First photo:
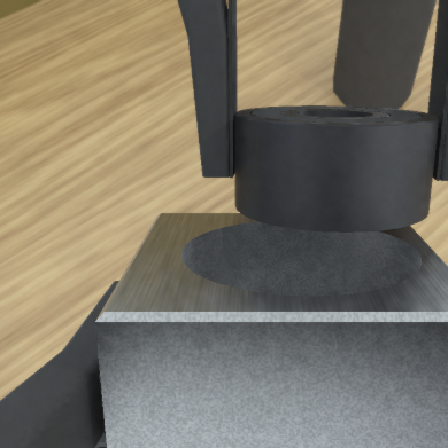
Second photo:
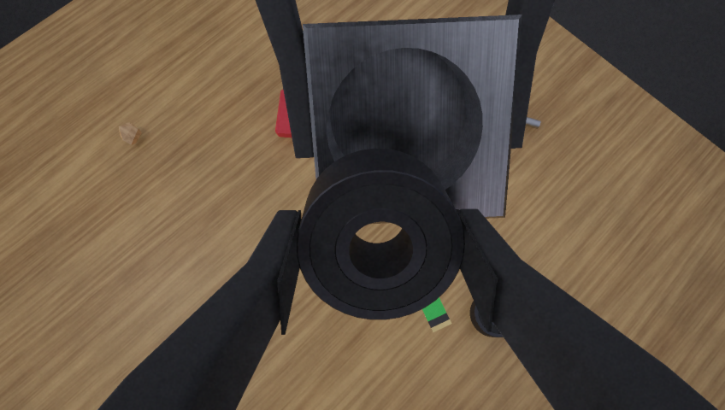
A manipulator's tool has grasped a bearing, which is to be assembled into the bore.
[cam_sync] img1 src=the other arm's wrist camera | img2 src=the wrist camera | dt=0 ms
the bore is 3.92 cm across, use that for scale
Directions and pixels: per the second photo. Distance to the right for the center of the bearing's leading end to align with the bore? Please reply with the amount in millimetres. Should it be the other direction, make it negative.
12.3
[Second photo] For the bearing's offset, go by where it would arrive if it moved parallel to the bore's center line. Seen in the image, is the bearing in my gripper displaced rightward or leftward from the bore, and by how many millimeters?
Leftward, 12.3 mm
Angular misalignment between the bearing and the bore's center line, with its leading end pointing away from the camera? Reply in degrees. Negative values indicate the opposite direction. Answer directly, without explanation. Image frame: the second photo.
0
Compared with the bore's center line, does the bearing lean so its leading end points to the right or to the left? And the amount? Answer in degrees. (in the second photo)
0°
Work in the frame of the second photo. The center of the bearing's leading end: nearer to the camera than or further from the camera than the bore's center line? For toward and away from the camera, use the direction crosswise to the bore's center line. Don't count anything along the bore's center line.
Further
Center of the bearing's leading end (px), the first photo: (330, 205)
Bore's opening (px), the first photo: (300, 251)
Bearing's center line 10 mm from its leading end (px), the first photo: (333, 155)
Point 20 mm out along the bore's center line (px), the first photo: (304, 128)
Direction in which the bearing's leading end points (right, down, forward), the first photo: [-0.01, 0.94, 0.34]
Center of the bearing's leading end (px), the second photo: (377, 218)
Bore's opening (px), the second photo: (404, 130)
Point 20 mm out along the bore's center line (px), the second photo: (415, 151)
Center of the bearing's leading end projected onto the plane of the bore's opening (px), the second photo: (376, 215)
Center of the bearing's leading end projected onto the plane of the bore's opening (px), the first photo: (330, 216)
